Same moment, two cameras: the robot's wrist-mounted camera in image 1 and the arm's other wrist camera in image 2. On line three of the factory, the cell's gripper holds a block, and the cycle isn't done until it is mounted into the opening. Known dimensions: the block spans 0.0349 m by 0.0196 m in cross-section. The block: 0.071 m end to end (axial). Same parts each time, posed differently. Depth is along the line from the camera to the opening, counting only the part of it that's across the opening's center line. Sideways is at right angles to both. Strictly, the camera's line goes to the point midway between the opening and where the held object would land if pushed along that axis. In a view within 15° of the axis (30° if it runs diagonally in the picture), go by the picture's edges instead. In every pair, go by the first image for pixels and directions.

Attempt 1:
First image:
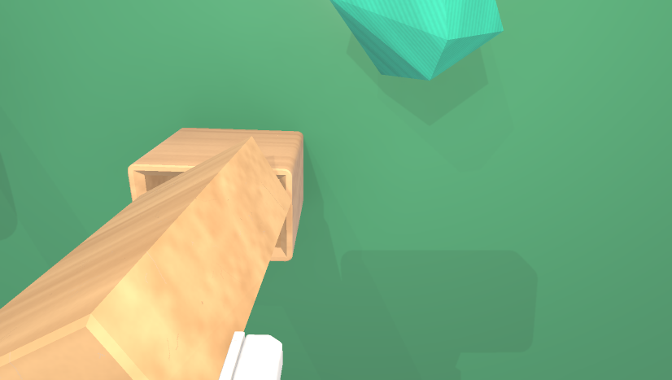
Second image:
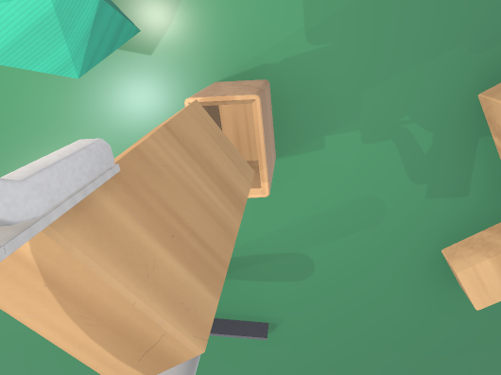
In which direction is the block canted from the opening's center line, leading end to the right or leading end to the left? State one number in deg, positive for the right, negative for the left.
2
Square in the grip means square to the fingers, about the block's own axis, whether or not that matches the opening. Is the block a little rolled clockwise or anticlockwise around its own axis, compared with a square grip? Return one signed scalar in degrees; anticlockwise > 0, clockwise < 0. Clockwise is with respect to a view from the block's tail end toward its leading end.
30
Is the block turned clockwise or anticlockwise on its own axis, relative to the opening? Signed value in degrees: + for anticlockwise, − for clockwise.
30
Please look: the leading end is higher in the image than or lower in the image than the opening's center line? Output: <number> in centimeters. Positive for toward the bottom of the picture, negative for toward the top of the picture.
-0.72
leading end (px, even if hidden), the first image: (216, 197)
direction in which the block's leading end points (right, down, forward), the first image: [0.03, -0.36, 0.93]

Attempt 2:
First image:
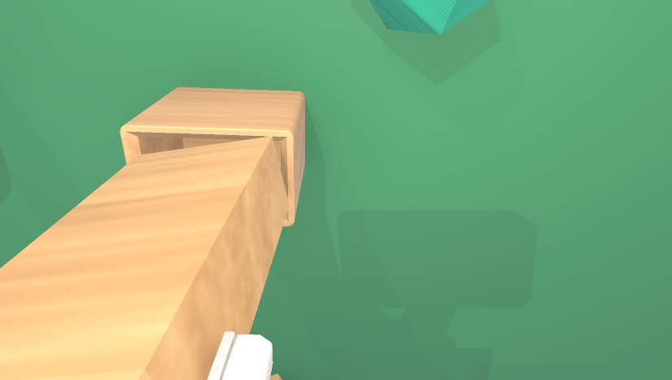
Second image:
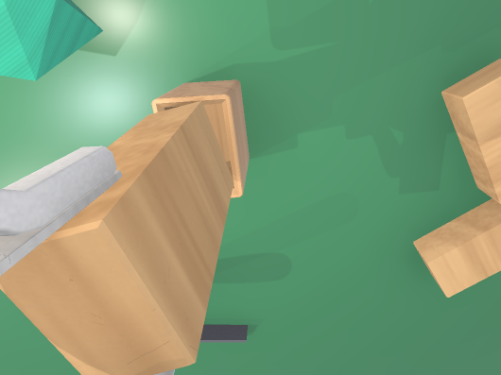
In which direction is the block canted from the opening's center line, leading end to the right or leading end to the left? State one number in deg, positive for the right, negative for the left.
2
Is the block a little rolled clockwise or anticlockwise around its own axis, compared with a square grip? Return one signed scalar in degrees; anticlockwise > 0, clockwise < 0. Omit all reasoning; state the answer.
11
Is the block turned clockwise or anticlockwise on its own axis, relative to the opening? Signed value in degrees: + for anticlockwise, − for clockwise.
11
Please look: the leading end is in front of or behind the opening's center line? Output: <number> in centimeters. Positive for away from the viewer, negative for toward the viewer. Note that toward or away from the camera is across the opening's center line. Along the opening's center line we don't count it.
-0.23
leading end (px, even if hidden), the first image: (216, 179)
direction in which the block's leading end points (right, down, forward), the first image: [0.04, -0.44, 0.90]

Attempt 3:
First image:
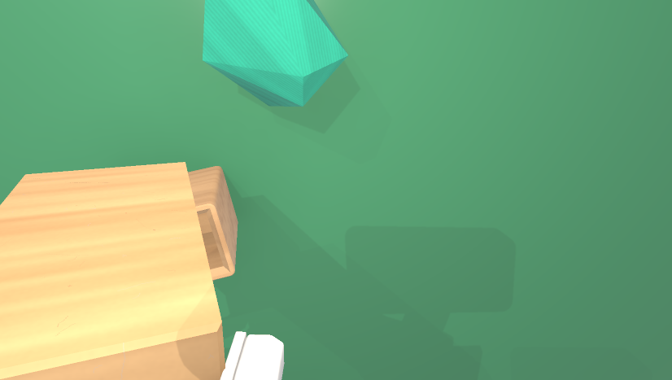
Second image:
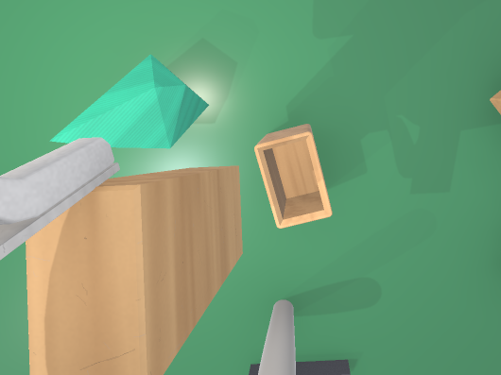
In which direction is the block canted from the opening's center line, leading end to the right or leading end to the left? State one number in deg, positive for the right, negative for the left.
-9
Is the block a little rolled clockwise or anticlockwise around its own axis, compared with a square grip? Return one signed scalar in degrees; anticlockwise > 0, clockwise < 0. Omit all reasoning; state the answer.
0
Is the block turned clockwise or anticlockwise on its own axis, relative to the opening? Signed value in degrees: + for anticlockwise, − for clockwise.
-12
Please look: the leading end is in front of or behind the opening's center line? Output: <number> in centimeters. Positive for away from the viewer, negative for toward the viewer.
-2.51
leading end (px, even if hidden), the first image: (116, 203)
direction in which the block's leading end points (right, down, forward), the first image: [-0.38, -0.33, 0.86]

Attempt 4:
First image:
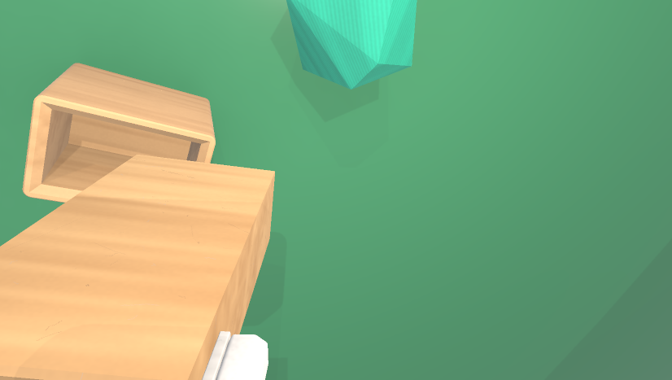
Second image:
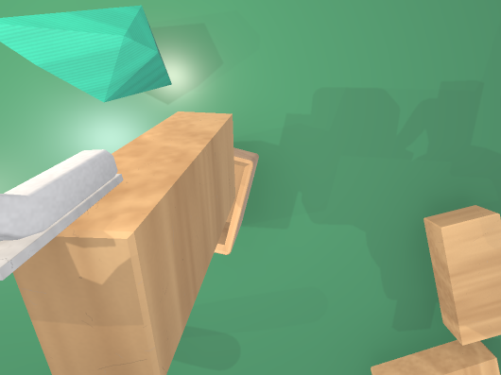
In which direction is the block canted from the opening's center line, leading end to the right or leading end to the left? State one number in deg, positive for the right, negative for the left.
18
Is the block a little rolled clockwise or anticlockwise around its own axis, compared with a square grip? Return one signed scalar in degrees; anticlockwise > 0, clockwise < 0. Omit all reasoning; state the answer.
-6
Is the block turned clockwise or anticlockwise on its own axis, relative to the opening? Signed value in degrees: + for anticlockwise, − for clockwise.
13
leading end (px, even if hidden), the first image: (206, 197)
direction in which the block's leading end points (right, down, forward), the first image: [-0.01, -0.36, 0.93]

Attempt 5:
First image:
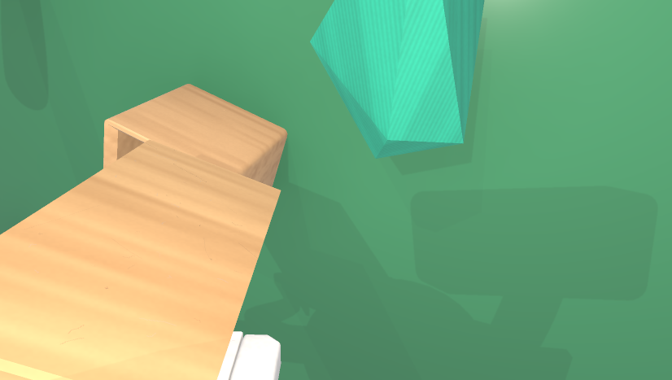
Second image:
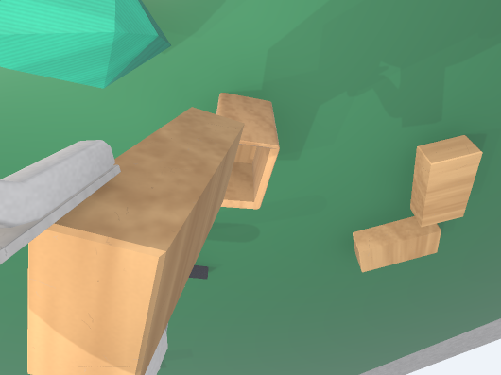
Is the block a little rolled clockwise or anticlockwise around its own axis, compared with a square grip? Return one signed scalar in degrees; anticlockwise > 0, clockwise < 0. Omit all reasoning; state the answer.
-21
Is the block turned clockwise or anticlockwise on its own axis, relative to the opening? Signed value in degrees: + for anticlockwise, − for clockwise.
-3
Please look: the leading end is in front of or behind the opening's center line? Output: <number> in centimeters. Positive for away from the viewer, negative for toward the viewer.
-2.51
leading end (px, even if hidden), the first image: (206, 197)
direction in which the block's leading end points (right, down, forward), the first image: [-0.01, -0.36, 0.93]

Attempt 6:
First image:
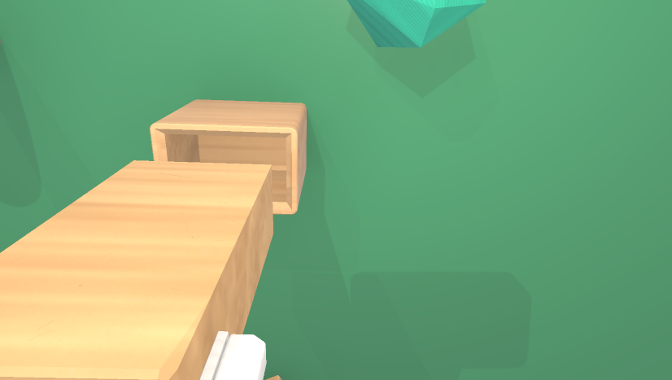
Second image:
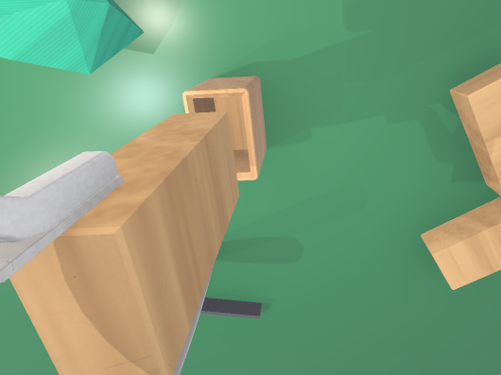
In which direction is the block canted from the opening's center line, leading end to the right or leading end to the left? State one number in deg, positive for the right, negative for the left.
0
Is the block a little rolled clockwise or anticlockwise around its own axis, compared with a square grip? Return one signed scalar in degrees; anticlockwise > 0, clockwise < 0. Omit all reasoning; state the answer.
0
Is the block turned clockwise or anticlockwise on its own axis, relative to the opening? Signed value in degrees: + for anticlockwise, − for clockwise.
0
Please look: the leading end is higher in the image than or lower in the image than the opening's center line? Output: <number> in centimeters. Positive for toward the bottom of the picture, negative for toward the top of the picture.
0.00
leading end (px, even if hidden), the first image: (206, 197)
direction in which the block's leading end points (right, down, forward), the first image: [-0.01, -0.36, 0.93]
